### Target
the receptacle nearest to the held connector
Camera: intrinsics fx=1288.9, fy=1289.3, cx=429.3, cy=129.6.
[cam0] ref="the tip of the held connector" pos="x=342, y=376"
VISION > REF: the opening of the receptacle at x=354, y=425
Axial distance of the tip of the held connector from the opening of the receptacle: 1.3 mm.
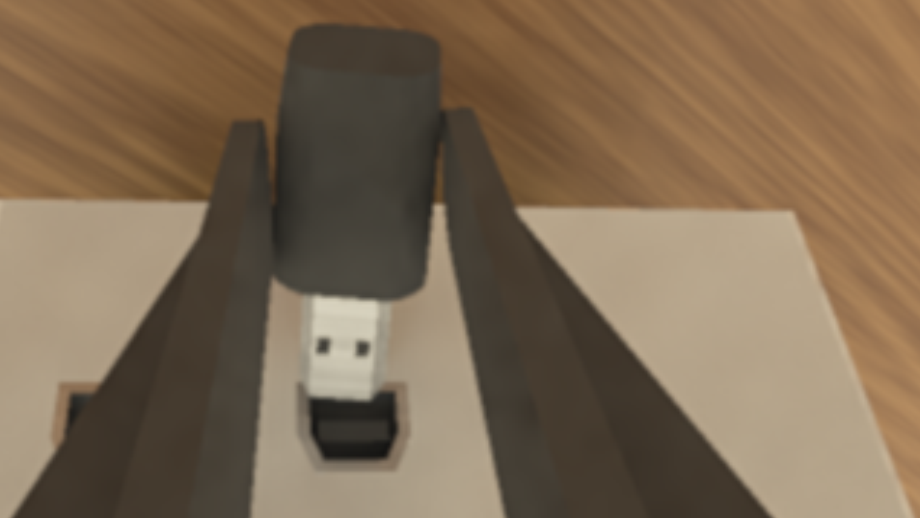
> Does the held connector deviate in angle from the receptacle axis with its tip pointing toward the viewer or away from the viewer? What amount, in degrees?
Toward, 18°

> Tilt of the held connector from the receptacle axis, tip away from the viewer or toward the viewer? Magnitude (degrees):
Toward, 18°

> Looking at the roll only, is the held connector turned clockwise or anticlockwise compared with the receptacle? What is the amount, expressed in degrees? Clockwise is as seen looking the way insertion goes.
Clockwise, 7°

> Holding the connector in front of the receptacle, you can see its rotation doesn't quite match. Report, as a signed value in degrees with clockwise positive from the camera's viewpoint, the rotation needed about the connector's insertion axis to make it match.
-7 degrees

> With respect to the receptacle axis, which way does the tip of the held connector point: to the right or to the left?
Right

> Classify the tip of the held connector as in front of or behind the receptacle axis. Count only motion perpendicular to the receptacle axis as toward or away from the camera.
Behind

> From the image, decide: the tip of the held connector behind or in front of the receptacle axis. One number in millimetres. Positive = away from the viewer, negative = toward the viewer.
+4

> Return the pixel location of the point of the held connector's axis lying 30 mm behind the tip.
x=362, y=81

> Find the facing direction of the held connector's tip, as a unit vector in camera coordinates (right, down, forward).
[-0.09, 0.91, 0.41]

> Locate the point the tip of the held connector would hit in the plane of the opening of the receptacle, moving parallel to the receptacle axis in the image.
x=341, y=384
